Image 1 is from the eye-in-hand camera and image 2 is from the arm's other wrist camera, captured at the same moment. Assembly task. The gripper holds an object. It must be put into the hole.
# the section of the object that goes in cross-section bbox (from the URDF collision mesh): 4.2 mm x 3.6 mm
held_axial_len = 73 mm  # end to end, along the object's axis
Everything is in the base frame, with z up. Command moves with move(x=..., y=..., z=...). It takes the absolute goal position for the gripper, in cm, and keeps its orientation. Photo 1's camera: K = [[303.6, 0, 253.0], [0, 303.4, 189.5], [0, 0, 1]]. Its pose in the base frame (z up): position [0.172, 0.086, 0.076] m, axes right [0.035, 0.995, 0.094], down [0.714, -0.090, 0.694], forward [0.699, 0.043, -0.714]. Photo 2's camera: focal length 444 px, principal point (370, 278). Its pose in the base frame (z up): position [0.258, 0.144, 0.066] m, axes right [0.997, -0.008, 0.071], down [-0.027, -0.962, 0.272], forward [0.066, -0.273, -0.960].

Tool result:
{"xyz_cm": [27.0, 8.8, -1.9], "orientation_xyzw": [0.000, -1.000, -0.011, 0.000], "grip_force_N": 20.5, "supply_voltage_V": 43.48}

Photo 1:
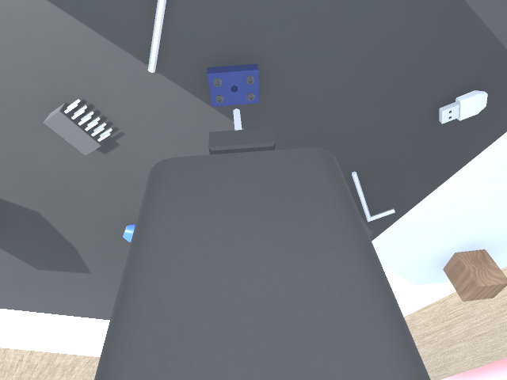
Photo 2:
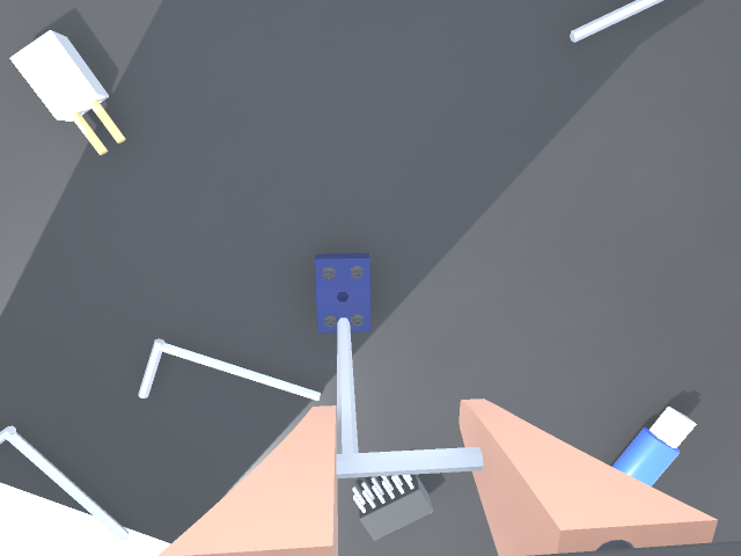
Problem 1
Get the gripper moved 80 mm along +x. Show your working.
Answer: Now at [27.0, 8.8, -1.9]
Move by [8.0, 0.0, 0.0]
x: 27.0 + 8.0 = 35.0
y: 8.8 + 0.0 = 8.8
z: -1.9 + 0.0 = -1.9
Answer: move(x=35.0, y=8.8, z=-1.9)
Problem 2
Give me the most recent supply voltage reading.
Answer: 43.48 V
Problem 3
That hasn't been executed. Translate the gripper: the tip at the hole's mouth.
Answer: move(x=27.0, y=8.8, z=-4.7)
